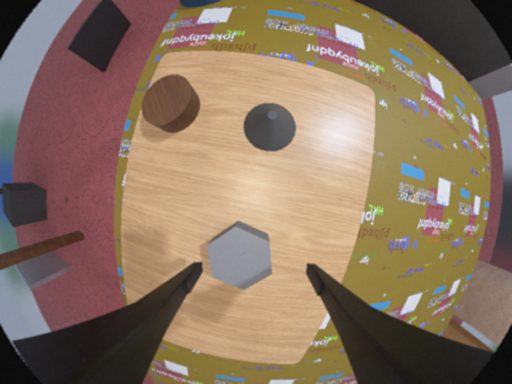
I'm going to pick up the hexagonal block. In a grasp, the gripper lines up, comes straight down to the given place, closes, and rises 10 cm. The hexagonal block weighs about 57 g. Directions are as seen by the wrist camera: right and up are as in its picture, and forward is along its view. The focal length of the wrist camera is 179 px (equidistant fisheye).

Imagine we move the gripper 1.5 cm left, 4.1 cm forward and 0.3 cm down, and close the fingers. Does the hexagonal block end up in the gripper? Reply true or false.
true

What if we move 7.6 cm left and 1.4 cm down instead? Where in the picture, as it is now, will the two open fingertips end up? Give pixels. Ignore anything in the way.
(124, 269) and (200, 284)

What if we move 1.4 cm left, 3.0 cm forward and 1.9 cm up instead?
(196, 231) and (281, 234)

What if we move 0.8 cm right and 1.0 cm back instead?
(209, 273) and (321, 273)

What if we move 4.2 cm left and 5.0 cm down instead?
(163, 311) and (247, 323)

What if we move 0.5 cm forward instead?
(204, 263) and (304, 265)

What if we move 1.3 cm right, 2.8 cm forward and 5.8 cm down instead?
(230, 308) and (306, 307)

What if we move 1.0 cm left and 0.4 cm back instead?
(188, 267) and (293, 271)

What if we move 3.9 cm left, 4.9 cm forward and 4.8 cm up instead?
(178, 196) and (252, 197)
